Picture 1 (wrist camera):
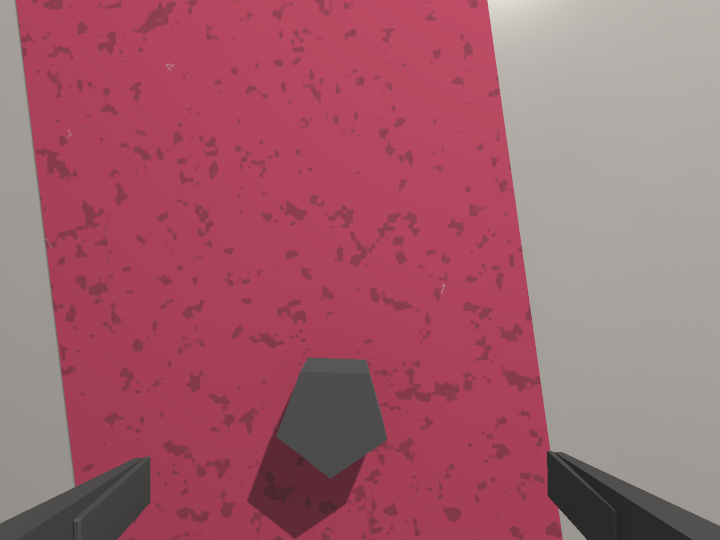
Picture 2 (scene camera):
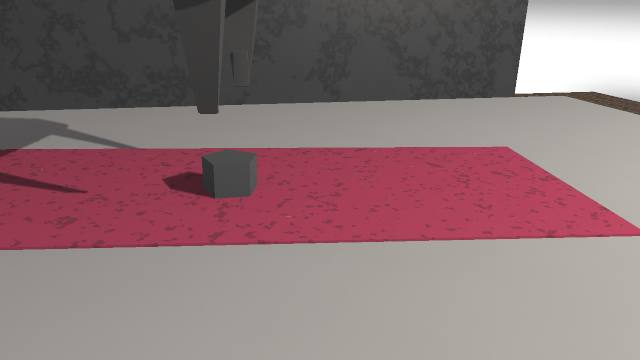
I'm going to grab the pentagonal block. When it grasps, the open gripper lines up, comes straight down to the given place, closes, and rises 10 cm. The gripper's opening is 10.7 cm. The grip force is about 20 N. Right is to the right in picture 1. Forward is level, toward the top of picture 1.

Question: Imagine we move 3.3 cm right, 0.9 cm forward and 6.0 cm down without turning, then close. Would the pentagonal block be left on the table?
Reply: Yes.
